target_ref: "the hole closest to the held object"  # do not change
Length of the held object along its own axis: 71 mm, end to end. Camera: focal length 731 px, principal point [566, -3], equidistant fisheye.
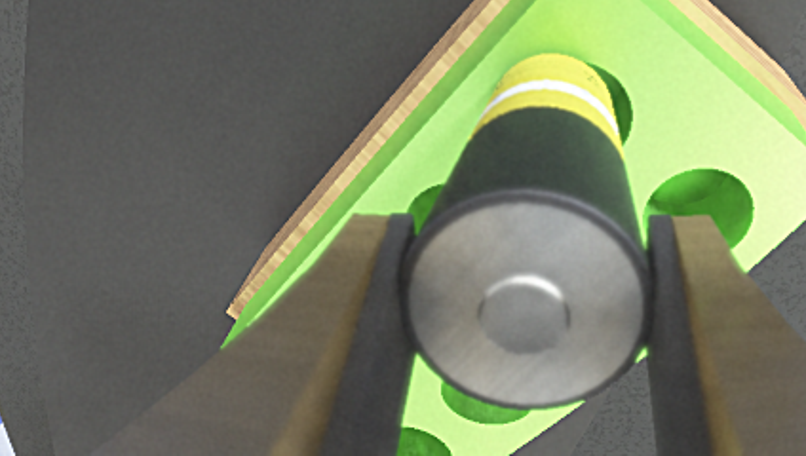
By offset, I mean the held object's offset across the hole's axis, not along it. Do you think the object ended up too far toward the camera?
Yes
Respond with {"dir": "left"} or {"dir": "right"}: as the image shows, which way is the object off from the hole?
{"dir": "left"}
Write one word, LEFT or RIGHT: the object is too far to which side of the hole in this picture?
LEFT
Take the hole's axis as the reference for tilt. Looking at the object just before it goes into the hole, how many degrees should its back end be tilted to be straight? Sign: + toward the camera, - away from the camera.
-11°
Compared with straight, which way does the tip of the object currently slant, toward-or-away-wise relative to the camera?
Away from the camera
